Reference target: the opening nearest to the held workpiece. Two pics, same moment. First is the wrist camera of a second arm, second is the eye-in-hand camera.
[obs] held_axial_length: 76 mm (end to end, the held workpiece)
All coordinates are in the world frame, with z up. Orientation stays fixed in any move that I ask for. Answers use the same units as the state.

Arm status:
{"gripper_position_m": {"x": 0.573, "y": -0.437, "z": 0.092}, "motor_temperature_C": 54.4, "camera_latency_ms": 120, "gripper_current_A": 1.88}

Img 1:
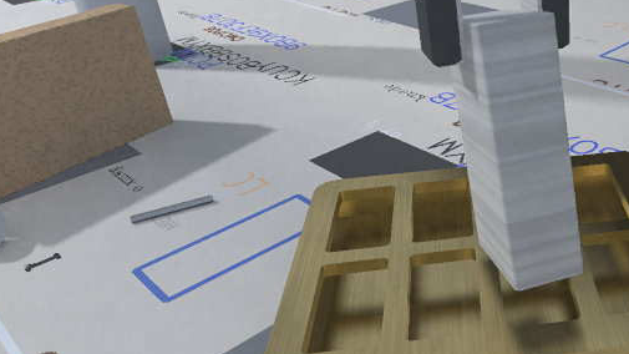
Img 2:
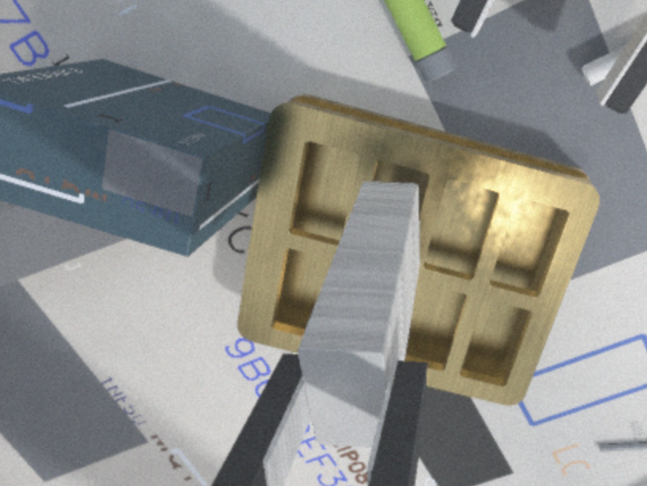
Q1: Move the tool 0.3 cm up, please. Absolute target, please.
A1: {"x": 0.573, "y": -0.437, "z": 0.095}

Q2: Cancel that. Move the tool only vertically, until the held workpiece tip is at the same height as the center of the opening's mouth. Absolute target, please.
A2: {"x": 0.573, "y": -0.437, "z": 0.084}
